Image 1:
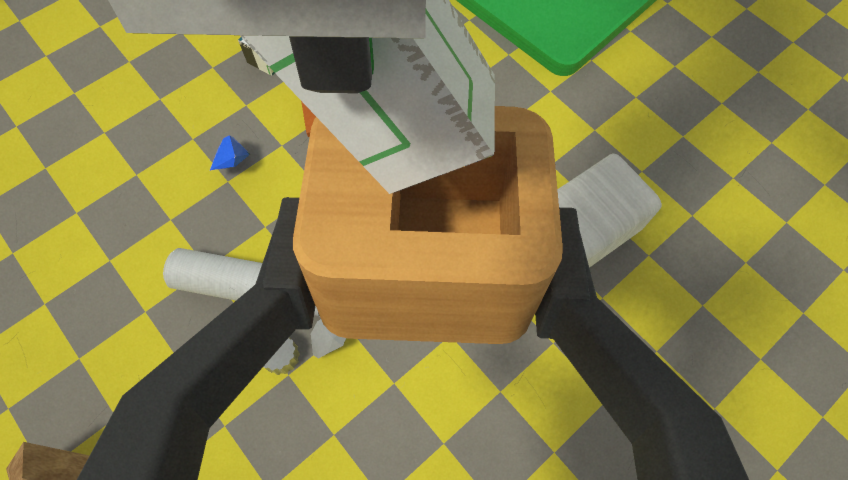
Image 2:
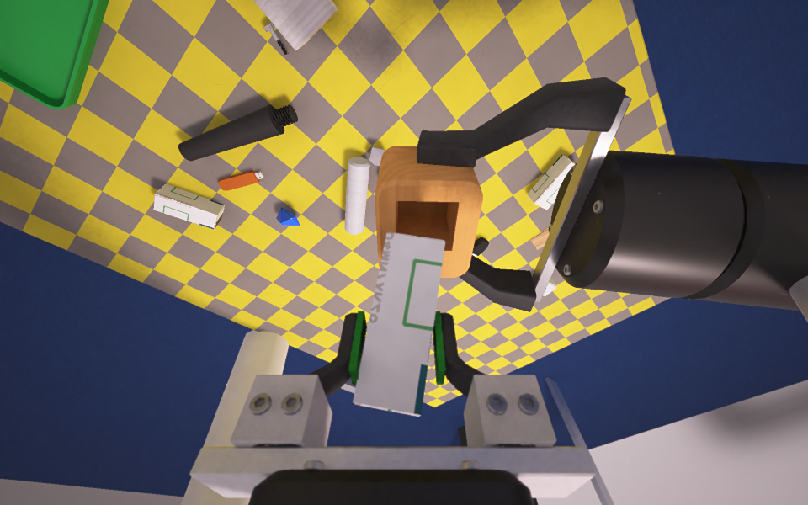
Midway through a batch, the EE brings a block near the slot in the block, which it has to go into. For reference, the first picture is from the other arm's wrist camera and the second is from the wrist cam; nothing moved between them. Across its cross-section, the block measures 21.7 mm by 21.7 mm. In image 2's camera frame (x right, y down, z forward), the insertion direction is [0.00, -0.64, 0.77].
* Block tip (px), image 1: [444, 136]
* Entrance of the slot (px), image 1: [455, 178]
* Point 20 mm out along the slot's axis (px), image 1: [462, 110]
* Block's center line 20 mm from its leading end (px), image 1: [384, 56]
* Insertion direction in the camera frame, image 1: [-0.02, 0.48, 0.88]
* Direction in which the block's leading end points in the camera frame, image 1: [0.53, 0.55, 0.65]
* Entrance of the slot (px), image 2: [425, 227]
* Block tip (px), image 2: [416, 244]
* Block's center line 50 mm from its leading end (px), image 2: [393, 377]
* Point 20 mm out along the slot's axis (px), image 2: [428, 259]
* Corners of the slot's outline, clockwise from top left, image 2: [395, 200], [459, 202], [452, 250], [396, 249]
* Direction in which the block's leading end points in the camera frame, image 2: [0.16, -0.94, 0.29]
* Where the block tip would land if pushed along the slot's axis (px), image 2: [415, 232]
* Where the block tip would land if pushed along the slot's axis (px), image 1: [443, 161]
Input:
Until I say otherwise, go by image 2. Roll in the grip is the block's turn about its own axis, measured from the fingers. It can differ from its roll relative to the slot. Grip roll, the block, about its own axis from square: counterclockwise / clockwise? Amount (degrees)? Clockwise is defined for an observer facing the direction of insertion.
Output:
Counterclockwise, 1.4°
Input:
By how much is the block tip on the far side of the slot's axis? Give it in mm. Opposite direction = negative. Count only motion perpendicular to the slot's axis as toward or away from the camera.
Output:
2.3
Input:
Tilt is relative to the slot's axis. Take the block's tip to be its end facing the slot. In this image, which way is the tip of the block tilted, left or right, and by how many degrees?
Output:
Right, 11.4 degrees
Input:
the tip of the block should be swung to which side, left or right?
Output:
left
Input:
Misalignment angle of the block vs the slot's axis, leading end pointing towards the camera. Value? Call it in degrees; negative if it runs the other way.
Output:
32.7
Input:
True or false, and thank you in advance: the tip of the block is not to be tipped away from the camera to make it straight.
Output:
False
